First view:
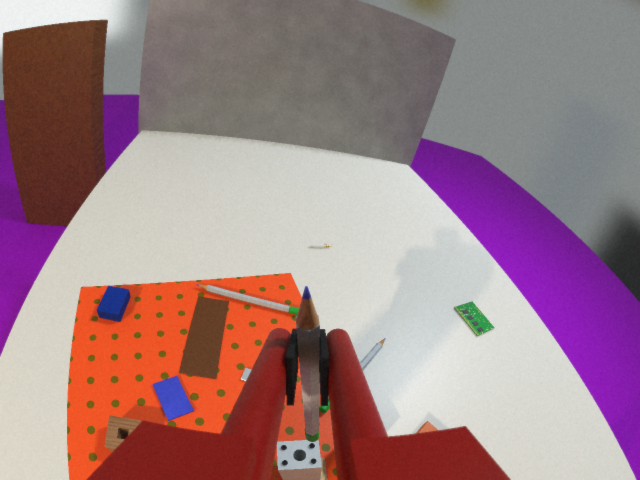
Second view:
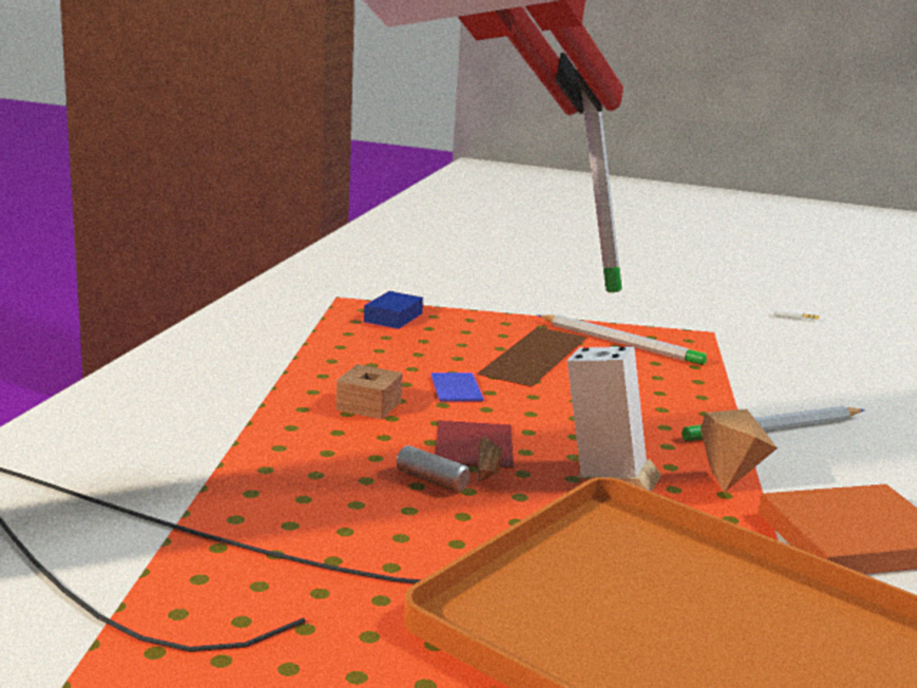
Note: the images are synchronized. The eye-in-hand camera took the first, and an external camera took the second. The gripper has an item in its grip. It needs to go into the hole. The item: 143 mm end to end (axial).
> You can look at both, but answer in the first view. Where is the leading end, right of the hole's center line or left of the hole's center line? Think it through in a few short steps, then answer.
Leading end at (312, 436), hole at (299, 455)
Gap along the axis ≈ 34.8 mm
Pushed straight in, it lands at (312, 449)
Its miss has a component of 12.7 px right
Scale that way ≈ 1.33 px/mm
Offset = 12.7 / 1.33 = 9.5 mm
=> right
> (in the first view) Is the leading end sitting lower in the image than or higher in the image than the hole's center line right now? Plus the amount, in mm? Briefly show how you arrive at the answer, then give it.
Leading end at (312, 436), hole at (299, 455)
Gap along the axis ≈ 34.8 mm
Pushed straight in, it lands at (312, 449)
Its miss has a component of 6.3 px up in the image
Scale that way ≈ 1.19 px/mm
Offset = 6.3 / 1.19 = 5.3 mm
=> higher, 5.3 mm
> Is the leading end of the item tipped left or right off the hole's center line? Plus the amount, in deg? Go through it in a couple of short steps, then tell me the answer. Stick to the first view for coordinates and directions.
Leading end at (312, 436)
50 mm back along its center line: (311, 408)
If it were straight, that would be at (312, 408)
The difference has a component of 1.3 px left
At about 1.88 px/mm, that's 1.3 / 1.88 = 0.7 mm
Its rear end leans asin(0.7 / 50) = 1° that way, so its leading end points right
=> right, 1 degree
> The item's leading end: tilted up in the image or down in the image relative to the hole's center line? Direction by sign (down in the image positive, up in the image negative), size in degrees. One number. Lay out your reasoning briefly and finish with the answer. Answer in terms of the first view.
Leading end at (312, 436)
50 mm back along its center line: (311, 408)
If it were straight, that would be at (312, 408)
The difference has a component of 0.9 px up in the image
At about 1.65 px/mm, that's 0.9 / 1.65 = 0.5 mm
Its rear end leans asin(0.5 / 50) = 1° that way, so its leading end points down in the image
=> +1
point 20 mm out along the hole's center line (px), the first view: (298, 448)
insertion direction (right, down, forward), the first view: [-0.02, 0.80, 0.60]
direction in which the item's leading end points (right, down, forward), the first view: [-0.01, 0.81, 0.59]
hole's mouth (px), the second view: (601, 353)
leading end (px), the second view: (614, 291)
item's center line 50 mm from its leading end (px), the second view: (603, 201)
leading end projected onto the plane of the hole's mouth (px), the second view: (620, 351)
